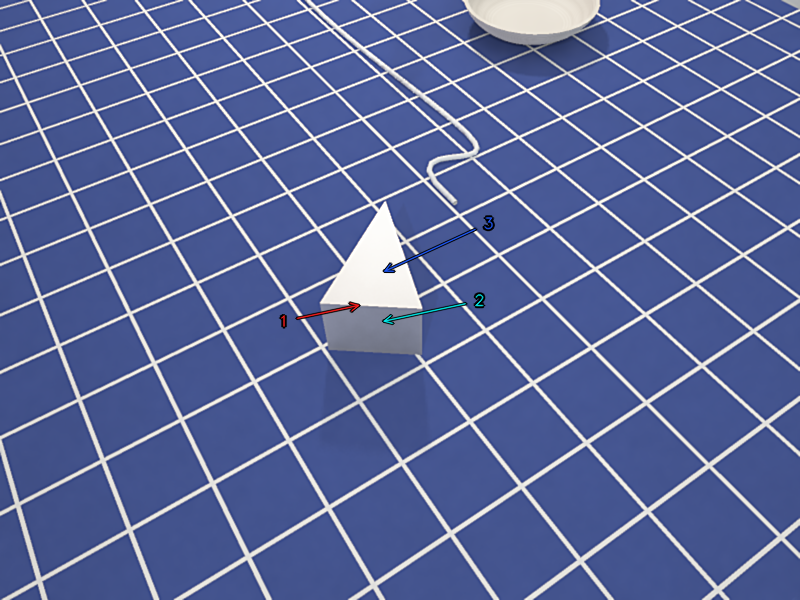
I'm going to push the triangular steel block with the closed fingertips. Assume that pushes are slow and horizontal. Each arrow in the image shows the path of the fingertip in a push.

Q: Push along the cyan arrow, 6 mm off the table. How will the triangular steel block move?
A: It slides, and turns clockwise by about 40° (seen from above).
